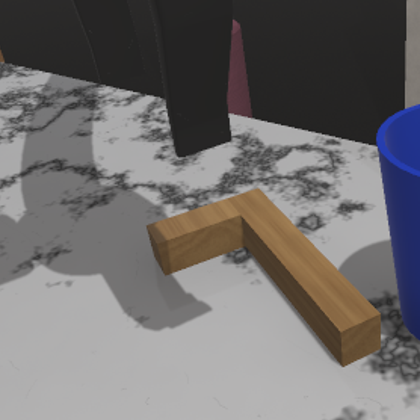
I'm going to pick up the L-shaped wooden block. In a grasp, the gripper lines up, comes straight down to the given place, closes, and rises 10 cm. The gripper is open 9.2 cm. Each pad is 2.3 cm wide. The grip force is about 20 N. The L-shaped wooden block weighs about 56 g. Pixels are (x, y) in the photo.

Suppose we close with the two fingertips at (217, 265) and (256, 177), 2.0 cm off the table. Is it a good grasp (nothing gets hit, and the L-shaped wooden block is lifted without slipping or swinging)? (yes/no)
yes
